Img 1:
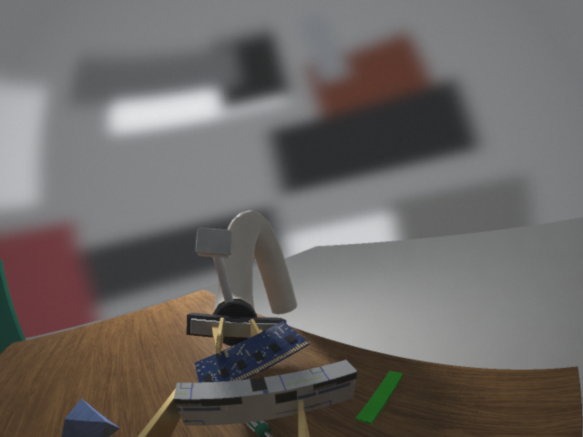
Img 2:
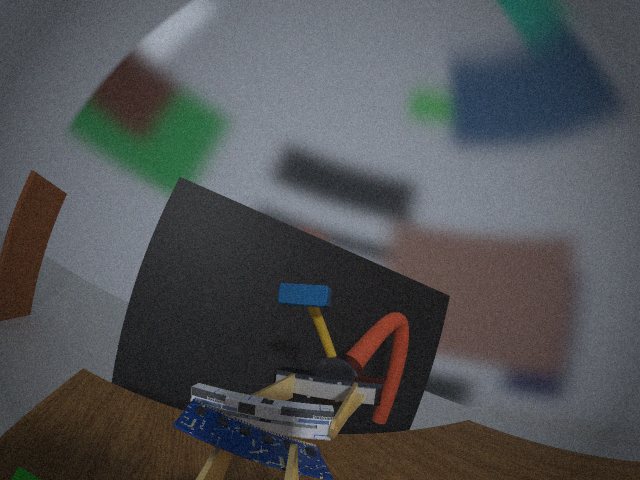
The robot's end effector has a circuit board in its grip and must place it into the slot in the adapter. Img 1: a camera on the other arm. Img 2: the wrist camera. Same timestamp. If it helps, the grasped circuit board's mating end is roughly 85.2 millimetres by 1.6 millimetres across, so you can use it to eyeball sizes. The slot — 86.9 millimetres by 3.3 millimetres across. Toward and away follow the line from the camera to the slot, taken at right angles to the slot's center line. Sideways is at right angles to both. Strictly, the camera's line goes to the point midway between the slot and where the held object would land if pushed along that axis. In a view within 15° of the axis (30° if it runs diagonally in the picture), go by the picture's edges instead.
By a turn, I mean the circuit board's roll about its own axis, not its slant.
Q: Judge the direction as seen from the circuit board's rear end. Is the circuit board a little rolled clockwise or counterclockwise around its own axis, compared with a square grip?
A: clockwise

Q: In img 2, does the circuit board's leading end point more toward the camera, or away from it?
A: away

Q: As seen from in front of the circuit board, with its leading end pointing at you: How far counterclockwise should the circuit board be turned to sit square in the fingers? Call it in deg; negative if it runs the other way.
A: -25
